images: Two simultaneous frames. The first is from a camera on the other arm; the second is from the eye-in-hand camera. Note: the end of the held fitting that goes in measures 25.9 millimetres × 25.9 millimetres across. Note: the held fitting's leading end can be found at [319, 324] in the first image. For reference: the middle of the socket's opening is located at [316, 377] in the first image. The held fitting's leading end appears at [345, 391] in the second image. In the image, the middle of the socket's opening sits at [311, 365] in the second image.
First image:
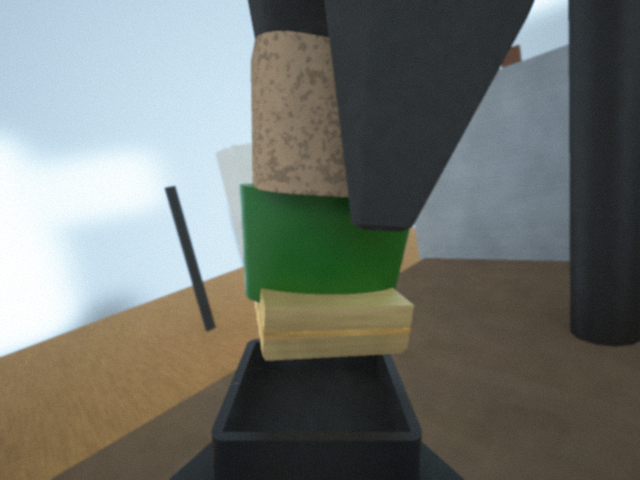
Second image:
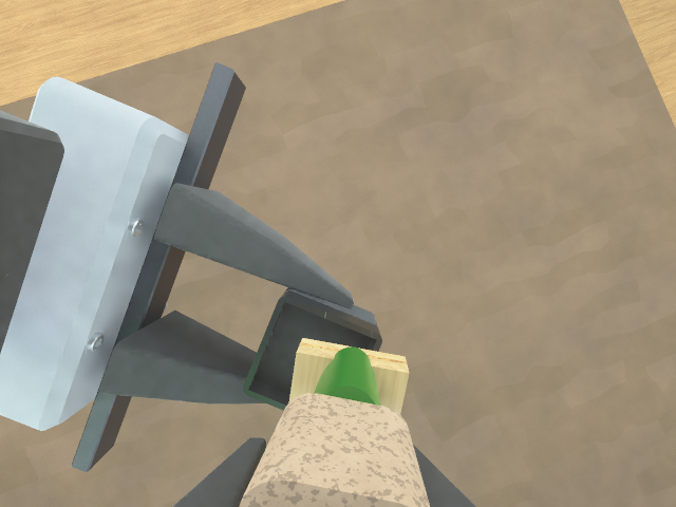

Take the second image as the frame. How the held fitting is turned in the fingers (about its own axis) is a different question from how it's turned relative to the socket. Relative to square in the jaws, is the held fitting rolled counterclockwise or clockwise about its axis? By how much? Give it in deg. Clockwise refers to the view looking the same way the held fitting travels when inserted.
7 degrees clockwise

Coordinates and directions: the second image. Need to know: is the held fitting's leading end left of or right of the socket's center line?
right

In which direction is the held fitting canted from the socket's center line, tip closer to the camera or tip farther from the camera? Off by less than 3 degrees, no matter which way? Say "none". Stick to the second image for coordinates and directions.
closer

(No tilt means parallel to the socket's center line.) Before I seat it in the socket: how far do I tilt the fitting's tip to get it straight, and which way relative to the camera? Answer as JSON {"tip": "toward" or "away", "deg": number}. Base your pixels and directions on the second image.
{"tip": "away", "deg": 4}

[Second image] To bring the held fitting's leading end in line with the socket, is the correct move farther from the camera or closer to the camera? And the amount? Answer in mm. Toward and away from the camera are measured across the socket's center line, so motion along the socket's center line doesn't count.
3.7 mm closer

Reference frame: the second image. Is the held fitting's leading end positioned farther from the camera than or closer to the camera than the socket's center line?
farther

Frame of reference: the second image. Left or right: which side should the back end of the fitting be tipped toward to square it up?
Right

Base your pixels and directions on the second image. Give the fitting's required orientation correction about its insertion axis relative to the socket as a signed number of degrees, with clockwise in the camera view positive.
13°

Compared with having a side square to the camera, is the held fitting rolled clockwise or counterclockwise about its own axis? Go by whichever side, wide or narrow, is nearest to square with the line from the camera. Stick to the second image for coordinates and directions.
clockwise
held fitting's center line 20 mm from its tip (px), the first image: [328, 230]
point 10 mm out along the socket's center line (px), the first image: [316, 326]
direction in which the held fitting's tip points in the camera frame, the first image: [-0.08, 0.97, 0.23]
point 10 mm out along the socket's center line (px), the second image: [308, 381]
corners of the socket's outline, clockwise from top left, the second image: [284, 301], [376, 339], [338, 426], [248, 389]
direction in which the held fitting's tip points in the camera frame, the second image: [0.08, -0.17, 0.98]
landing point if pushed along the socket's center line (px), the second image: [345, 381]
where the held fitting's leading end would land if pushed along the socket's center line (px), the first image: [319, 349]

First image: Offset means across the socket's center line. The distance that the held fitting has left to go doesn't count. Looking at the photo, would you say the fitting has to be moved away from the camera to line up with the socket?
No
